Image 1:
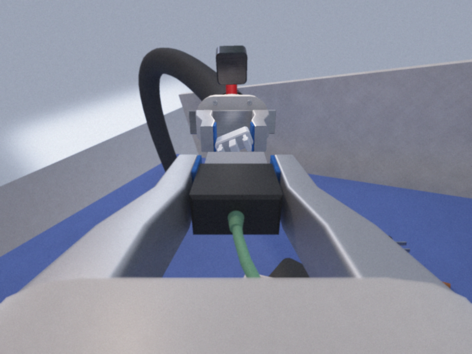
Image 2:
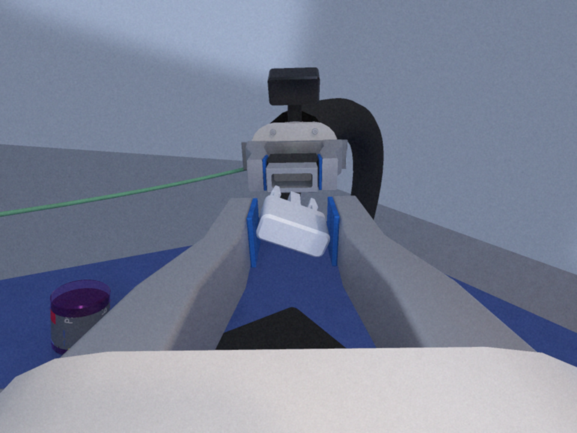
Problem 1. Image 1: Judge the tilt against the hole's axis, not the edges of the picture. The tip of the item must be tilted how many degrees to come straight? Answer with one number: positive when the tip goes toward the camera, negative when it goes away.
-5°
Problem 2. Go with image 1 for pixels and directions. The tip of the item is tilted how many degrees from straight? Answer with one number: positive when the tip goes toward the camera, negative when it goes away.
+5°
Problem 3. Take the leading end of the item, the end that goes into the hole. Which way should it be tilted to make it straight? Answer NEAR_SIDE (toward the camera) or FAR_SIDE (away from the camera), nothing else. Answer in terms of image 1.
FAR_SIDE
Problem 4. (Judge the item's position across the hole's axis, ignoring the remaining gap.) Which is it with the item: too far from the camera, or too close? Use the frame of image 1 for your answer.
Too far from the camera, 2.6 mm.
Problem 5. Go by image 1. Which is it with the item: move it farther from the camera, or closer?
Move it closer to the camera, 2.6 mm.
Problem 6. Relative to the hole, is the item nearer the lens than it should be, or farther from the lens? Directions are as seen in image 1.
Farther
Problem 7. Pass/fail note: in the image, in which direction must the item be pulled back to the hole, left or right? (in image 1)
Right
